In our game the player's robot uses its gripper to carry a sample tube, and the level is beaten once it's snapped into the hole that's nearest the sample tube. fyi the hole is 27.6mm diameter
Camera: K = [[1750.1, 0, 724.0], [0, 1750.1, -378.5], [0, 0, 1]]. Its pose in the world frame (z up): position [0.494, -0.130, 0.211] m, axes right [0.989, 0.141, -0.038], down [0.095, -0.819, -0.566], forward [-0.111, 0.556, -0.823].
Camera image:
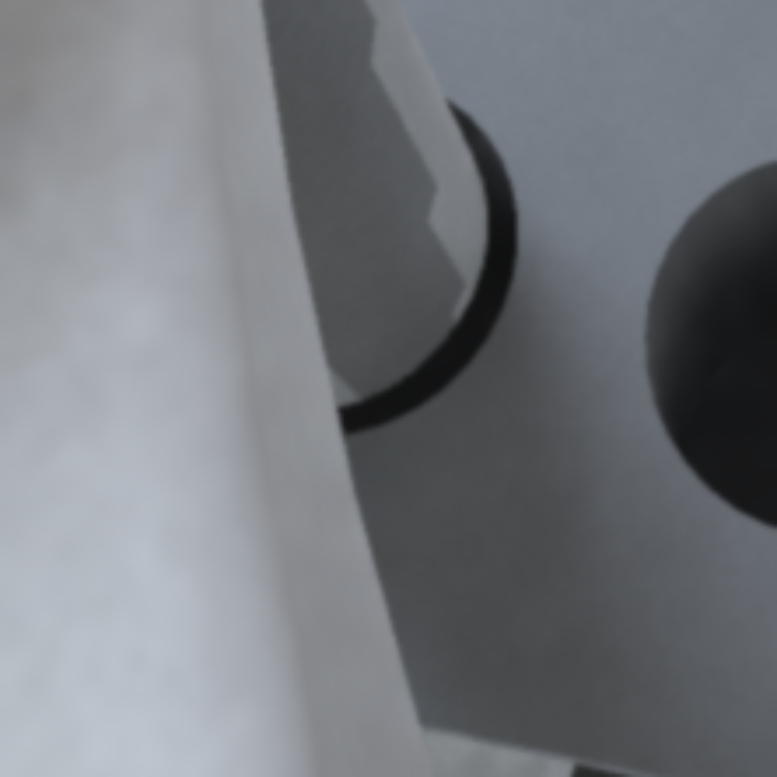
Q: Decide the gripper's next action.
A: It's lined up and straight, so slide it straight in.
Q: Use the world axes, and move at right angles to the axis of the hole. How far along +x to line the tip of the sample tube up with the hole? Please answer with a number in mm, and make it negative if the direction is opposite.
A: +0.3
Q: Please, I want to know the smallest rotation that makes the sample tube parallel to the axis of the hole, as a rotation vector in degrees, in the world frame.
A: [0, 0, 0]
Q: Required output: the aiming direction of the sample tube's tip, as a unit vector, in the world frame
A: [-0.01, 0.00, -1.00]
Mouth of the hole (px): [344, 246]
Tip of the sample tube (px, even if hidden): [329, 241]
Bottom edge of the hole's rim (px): [321, 436]
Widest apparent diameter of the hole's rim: 378 px
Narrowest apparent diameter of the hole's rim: 328 px
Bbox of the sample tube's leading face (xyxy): [185, 101, 471, 394]
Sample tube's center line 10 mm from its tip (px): [299, 203]
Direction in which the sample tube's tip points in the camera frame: [0.03, 0.57, 0.82]
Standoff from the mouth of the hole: 3.4 mm
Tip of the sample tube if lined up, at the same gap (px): [335, 235]
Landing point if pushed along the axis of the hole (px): [339, 252]
